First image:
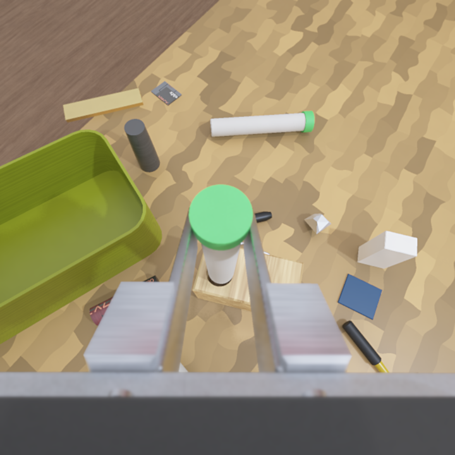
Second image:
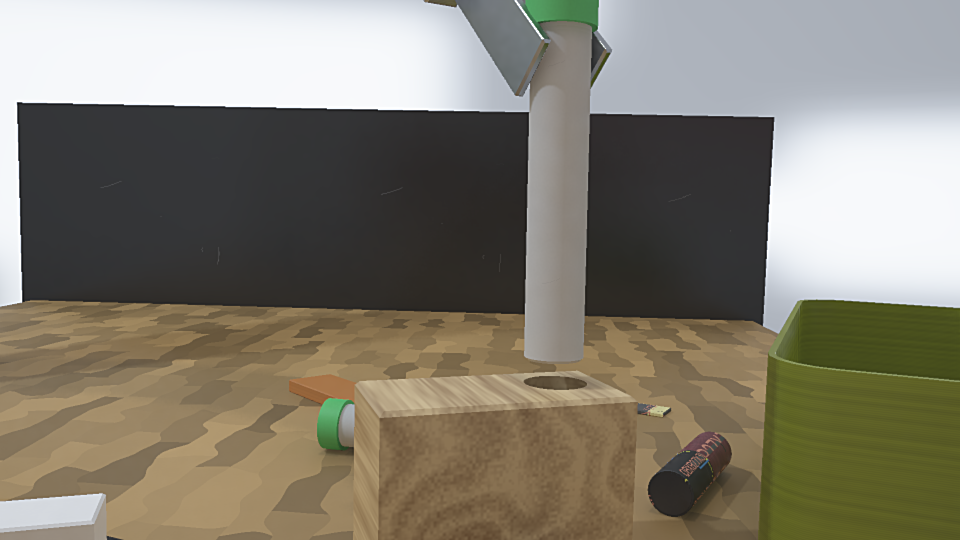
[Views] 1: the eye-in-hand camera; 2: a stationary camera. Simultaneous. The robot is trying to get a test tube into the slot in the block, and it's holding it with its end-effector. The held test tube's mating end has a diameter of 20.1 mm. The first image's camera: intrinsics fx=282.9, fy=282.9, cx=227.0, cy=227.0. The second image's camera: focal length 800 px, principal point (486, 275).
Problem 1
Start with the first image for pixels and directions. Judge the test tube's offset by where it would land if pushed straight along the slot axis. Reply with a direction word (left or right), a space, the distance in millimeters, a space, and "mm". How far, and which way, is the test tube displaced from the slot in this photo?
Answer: right 1.1 mm
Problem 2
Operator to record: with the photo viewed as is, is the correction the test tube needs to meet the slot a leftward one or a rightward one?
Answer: Leftward
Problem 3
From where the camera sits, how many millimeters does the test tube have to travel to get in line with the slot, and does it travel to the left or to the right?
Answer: 1.1 mm, to the left
